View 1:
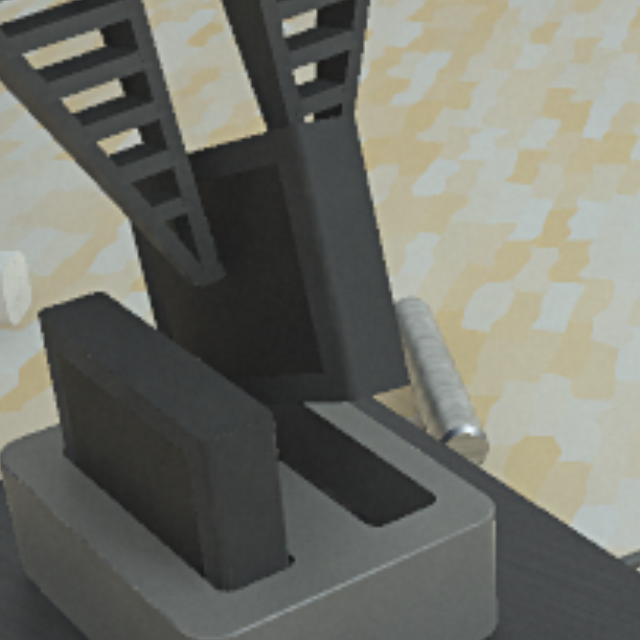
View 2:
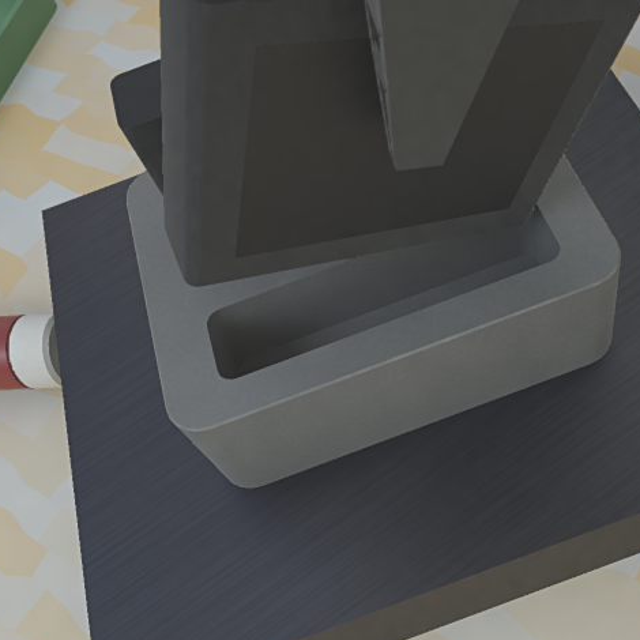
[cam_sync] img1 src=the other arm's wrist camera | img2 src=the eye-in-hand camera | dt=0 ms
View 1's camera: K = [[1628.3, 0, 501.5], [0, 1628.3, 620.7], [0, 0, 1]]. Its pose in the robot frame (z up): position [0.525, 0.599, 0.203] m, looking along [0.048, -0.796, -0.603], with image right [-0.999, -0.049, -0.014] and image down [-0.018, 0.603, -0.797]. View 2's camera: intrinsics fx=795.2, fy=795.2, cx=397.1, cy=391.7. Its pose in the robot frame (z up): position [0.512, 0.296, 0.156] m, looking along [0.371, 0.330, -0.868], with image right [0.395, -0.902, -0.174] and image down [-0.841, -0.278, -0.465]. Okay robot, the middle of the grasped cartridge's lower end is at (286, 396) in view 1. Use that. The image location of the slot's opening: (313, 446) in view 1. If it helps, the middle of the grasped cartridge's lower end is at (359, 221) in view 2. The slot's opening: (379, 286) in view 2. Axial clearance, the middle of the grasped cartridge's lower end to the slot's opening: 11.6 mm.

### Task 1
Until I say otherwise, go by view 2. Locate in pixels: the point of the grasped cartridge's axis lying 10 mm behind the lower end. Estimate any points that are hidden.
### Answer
(372, 174)
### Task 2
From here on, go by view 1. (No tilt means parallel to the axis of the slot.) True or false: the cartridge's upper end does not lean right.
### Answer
true
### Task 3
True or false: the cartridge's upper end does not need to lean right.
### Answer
false
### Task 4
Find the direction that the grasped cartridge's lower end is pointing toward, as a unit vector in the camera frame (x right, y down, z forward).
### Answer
[0.19, 0.94, 0.27]
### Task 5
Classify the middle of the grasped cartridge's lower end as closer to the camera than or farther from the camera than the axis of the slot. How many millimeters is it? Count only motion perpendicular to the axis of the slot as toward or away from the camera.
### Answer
2 mm closer
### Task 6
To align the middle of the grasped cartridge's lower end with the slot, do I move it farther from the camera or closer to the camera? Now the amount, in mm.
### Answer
2 mm farther
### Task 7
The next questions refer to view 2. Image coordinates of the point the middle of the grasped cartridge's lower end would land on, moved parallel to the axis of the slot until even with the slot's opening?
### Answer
(374, 266)
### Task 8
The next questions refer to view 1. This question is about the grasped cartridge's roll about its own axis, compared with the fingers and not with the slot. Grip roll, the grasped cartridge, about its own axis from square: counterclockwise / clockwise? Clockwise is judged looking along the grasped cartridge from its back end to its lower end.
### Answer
counterclockwise
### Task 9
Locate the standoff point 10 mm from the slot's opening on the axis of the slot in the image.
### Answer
(308, 398)
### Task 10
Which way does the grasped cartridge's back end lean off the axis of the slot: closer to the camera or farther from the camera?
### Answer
farther
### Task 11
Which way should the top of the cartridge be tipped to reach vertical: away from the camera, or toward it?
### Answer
toward
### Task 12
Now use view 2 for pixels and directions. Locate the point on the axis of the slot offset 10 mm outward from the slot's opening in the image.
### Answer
(367, 248)
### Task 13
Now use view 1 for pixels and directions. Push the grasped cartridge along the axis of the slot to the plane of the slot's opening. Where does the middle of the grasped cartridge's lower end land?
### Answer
(292, 453)
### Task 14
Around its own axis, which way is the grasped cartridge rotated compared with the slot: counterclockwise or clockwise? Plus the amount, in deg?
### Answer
6° counterclockwise
